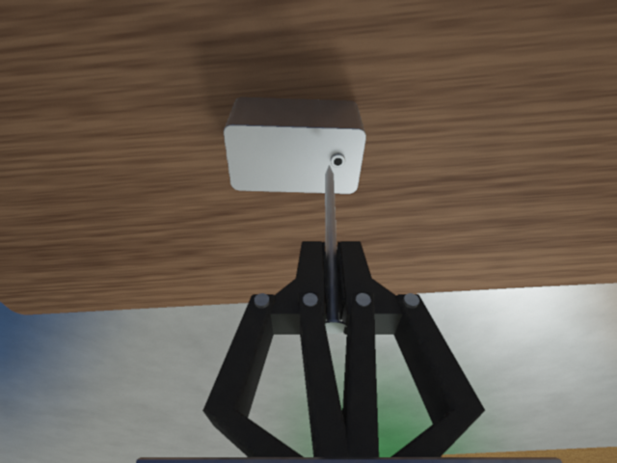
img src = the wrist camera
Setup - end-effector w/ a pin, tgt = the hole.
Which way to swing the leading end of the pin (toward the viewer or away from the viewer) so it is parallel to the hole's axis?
away
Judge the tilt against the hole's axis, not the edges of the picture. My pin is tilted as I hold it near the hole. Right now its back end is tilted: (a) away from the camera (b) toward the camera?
a
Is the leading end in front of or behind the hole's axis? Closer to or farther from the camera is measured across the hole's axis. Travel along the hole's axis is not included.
in front
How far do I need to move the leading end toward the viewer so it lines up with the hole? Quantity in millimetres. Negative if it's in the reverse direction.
-4.3
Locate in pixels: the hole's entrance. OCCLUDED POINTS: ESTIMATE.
[338, 161]
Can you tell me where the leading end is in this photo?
[329, 165]
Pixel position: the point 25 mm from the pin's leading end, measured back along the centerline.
[330, 204]
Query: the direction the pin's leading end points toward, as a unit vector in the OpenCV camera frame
[0.03, -0.80, 0.60]
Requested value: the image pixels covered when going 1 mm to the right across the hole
2.0
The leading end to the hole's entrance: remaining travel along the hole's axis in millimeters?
9.4 mm
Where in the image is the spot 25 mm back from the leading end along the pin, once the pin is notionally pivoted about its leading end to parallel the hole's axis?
[332, 196]
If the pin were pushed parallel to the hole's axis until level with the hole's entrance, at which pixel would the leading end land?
[328, 155]
